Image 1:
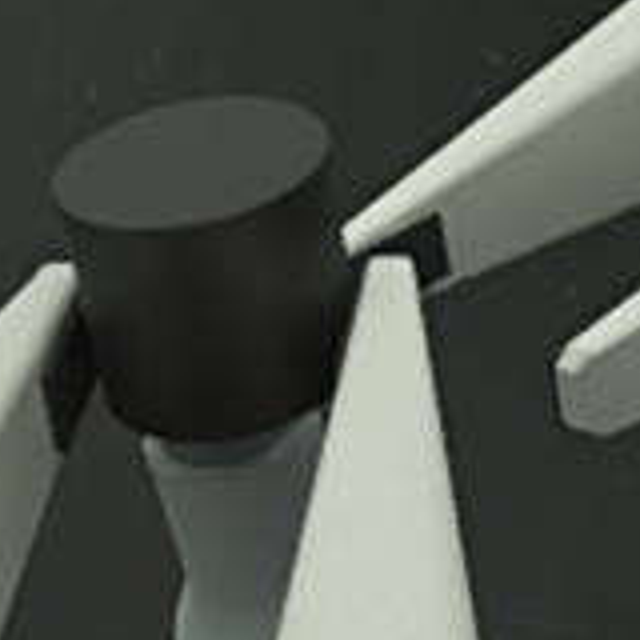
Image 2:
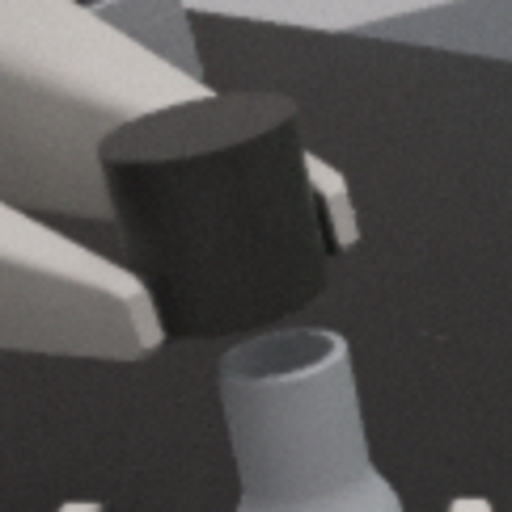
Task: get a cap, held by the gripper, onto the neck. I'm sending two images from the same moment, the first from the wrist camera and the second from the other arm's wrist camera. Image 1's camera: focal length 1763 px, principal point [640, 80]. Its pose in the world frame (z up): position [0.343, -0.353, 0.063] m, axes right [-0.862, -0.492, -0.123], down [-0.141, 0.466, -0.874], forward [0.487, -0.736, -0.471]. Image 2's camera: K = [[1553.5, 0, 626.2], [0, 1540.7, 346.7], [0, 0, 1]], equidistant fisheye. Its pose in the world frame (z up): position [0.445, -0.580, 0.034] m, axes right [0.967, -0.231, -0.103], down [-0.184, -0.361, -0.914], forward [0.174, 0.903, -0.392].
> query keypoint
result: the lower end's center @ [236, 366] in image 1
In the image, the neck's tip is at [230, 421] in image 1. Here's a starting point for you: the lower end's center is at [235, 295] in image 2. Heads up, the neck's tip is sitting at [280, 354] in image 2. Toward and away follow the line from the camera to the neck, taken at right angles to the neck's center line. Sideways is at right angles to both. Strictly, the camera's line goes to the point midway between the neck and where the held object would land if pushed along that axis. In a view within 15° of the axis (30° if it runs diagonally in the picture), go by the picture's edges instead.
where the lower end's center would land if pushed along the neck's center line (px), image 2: [248, 357]
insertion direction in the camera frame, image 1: [0.12, 0.87, 0.47]
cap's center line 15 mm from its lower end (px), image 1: [201, 200]
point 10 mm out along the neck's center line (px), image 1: [200, 321]
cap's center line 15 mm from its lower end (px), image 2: [203, 159]
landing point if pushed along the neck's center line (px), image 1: [256, 436]
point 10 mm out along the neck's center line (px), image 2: [262, 264]
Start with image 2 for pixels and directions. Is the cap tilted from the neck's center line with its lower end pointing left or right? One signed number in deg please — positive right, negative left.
2
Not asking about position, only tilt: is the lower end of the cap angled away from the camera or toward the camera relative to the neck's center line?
away
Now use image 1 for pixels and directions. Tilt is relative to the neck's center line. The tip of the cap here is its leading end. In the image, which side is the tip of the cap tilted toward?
Left
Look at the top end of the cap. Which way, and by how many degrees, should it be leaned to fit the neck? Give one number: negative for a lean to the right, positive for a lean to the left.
+3°
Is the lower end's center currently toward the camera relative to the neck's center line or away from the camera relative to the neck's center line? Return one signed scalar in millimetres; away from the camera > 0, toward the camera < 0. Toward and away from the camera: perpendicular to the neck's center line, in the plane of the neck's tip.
-3
